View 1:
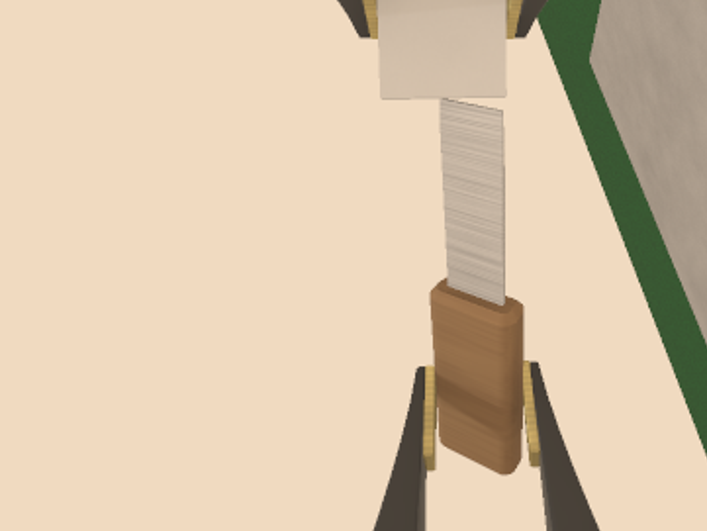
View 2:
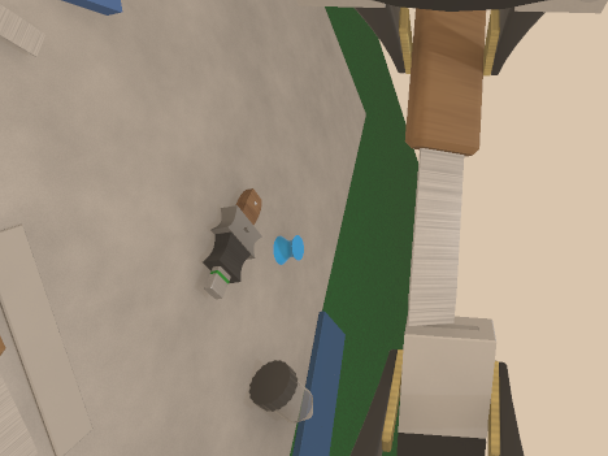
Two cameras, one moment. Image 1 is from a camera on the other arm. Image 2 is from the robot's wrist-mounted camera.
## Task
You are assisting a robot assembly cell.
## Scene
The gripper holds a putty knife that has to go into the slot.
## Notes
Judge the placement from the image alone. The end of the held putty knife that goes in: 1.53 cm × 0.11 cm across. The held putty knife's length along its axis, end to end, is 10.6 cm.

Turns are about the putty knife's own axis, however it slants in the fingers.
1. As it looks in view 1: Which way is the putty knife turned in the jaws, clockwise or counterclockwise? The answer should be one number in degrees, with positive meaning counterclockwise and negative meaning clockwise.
-31

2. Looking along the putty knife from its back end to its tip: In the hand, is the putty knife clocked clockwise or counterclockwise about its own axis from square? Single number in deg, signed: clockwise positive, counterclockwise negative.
-31

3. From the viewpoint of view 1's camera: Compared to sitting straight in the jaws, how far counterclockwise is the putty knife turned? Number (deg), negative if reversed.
-31
